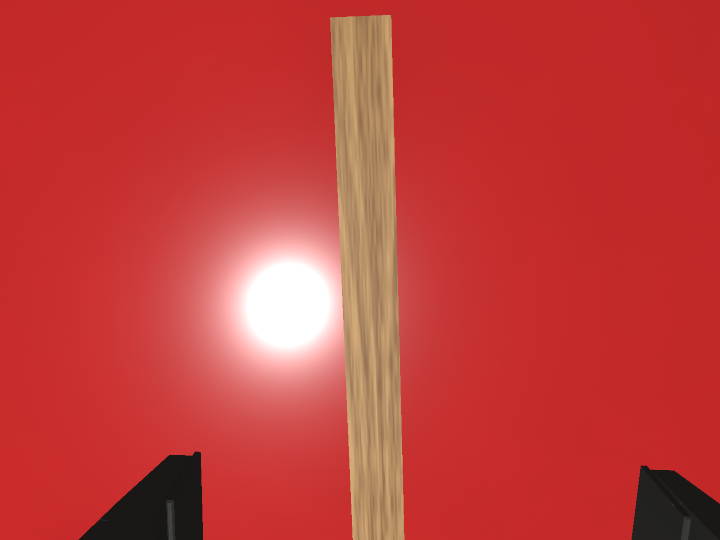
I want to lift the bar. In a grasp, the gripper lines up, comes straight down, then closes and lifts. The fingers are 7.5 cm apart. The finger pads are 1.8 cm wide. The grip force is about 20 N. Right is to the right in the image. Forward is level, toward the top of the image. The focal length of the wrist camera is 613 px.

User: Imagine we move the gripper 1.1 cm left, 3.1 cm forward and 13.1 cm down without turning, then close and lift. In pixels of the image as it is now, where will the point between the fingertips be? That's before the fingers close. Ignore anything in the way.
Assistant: (363, 230)

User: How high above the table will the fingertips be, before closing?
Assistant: 3.2 cm

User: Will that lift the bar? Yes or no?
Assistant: No
